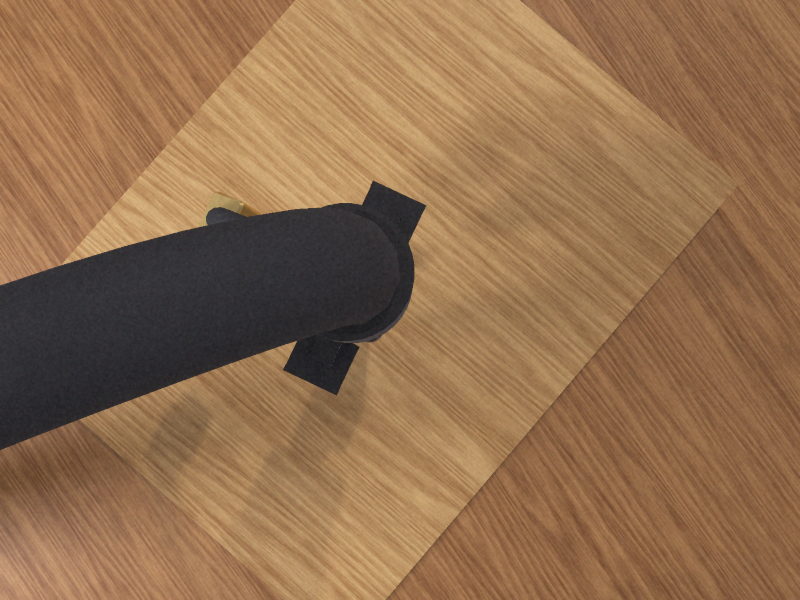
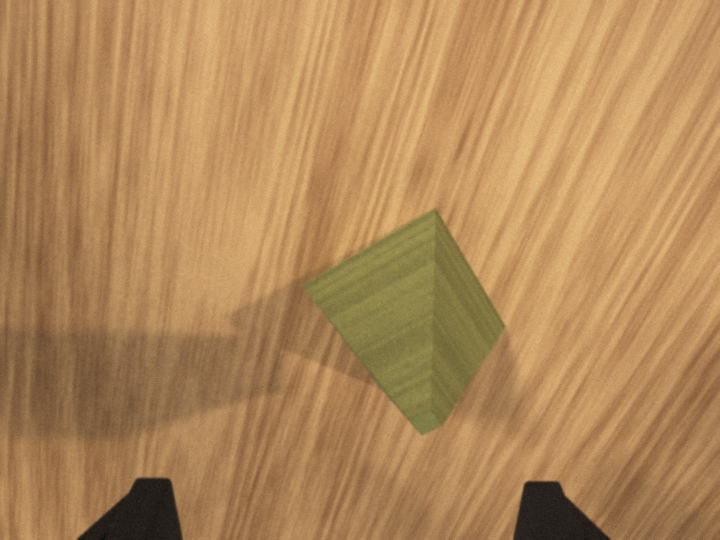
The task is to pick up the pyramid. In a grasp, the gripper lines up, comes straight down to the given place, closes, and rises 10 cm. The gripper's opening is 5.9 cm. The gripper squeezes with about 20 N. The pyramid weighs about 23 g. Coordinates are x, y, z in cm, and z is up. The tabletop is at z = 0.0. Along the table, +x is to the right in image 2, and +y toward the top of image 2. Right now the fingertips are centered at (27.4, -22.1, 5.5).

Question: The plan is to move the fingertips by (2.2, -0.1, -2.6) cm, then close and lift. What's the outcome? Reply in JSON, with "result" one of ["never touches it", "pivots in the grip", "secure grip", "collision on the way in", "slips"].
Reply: {"result": "slips"}

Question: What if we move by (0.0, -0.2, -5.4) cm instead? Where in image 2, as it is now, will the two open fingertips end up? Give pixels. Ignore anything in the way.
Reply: (244, 350) and (459, 352)

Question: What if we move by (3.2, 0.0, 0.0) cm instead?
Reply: (363, 516) and (698, 519)
